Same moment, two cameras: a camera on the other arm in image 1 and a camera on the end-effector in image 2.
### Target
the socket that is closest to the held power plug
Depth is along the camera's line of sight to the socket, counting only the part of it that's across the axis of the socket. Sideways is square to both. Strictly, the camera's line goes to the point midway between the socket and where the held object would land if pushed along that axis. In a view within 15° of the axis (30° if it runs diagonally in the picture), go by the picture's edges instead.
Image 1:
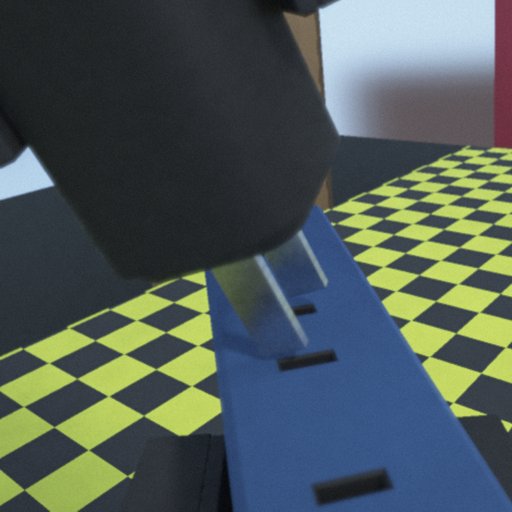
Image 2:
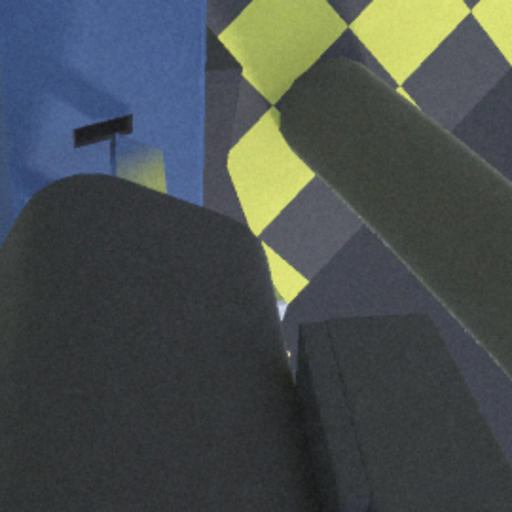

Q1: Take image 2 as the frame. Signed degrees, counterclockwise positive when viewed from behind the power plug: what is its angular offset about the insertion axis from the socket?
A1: -27
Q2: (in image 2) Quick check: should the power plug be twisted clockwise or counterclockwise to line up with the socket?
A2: counterclockwise
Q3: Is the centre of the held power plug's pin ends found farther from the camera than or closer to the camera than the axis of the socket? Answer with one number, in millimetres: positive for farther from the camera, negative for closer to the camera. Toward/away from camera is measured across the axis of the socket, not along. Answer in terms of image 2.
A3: 0.1
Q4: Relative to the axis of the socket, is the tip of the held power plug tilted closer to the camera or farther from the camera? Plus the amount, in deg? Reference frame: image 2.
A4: farther, 10°
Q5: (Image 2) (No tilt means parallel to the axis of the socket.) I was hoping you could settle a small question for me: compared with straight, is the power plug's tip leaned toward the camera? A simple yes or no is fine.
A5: No
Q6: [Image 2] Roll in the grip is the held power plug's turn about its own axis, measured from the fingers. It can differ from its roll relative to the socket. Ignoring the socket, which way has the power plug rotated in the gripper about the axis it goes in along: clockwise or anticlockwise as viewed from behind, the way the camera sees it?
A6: clockwise
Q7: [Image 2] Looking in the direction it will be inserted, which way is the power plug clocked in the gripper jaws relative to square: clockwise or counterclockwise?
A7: Clockwise
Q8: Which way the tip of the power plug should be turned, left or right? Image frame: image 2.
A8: It should be turned to the left.
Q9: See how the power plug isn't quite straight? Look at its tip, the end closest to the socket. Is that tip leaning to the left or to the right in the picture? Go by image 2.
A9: Right
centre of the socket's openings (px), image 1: (297, 334)
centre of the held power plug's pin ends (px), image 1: (298, 319)
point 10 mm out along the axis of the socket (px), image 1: (292, 270)
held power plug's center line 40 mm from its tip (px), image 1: (150, 52)
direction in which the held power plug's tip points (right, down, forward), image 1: [0.41, 0.83, 0.37]
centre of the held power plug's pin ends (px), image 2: (113, 183)
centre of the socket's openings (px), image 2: (104, 173)
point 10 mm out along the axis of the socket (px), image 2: (136, 221)
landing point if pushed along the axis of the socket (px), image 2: (106, 172)
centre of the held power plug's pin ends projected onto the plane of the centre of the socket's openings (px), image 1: (299, 334)
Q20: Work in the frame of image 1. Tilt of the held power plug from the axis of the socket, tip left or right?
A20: right
